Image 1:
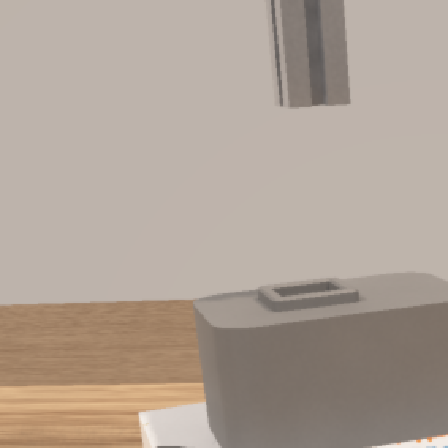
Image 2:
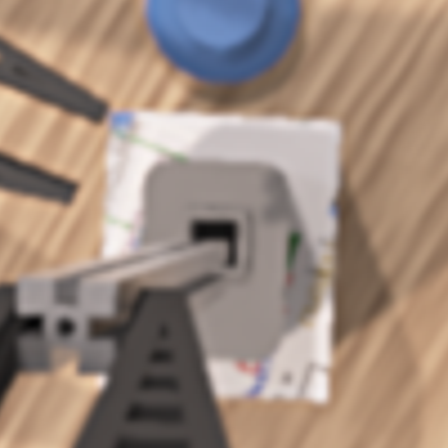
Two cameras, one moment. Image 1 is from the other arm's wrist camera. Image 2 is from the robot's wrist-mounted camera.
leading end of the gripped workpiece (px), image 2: (201, 266)
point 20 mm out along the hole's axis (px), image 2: (208, 246)
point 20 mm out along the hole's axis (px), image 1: (295, 166)
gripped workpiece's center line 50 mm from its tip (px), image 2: (167, 281)
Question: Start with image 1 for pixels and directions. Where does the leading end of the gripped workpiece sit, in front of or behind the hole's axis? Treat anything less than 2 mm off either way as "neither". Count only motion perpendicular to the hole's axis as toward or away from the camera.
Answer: neither
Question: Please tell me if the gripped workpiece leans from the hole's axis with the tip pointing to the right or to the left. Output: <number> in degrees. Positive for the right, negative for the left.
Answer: -0.7
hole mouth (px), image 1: (306, 287)
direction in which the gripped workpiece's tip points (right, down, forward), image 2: [0.02, -0.05, 1.00]
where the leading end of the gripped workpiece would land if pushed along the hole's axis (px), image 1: (328, 285)
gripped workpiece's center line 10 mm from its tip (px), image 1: (306, 39)
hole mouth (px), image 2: (214, 243)
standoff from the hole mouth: 30 mm
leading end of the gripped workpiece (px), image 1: (312, 104)
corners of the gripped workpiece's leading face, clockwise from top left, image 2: (177, 240), (228, 242), (226, 293), (175, 291)
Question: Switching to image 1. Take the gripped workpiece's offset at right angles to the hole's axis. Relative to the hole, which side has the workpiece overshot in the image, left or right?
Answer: Right
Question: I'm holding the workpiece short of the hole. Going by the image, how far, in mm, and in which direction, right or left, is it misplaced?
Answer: 4 mm, right
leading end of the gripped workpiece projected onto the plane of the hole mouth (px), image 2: (211, 260)
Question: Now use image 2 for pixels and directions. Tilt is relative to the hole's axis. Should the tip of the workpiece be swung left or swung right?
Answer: It should be swung left.
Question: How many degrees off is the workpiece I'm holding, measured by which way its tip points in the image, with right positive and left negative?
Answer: 2.2°
